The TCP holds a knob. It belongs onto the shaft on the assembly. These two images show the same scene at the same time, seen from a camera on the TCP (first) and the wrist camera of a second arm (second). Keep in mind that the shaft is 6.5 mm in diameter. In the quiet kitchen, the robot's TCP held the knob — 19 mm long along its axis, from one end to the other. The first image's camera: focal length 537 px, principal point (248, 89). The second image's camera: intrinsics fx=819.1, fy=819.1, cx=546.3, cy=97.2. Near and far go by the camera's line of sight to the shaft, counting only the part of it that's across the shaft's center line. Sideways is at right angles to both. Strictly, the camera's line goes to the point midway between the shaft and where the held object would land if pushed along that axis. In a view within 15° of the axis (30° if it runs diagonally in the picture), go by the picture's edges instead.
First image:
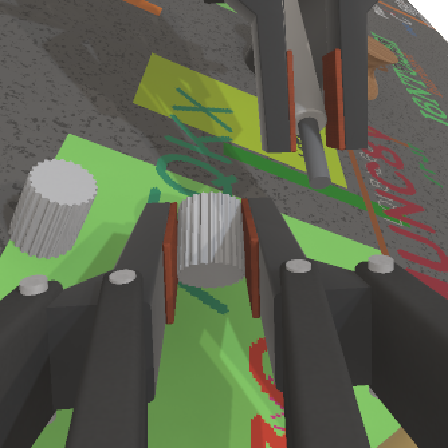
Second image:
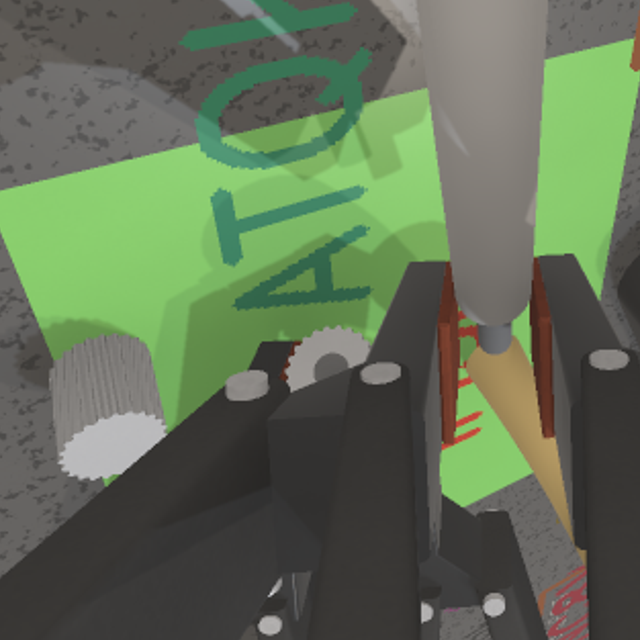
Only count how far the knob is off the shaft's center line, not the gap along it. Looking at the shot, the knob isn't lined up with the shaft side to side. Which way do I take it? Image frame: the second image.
Right
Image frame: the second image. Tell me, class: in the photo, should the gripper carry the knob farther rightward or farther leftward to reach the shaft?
It should carry it farther rightward.
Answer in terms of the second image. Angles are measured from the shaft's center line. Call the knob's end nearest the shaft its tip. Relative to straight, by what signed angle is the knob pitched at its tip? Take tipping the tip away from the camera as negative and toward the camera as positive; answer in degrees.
+5.9°
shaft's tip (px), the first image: (320, 182)
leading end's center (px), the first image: (210, 207)
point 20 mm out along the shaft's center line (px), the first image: (333, 244)
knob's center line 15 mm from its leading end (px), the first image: (210, 259)
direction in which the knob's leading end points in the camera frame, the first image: [-0.05, -0.77, 0.64]
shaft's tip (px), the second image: (495, 338)
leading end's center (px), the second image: (331, 370)
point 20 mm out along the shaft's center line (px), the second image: (496, 371)
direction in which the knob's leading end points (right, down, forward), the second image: [0.08, -0.51, -0.86]
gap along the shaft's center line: 8 mm
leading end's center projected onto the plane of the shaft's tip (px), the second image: (324, 357)
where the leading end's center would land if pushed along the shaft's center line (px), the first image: (209, 184)
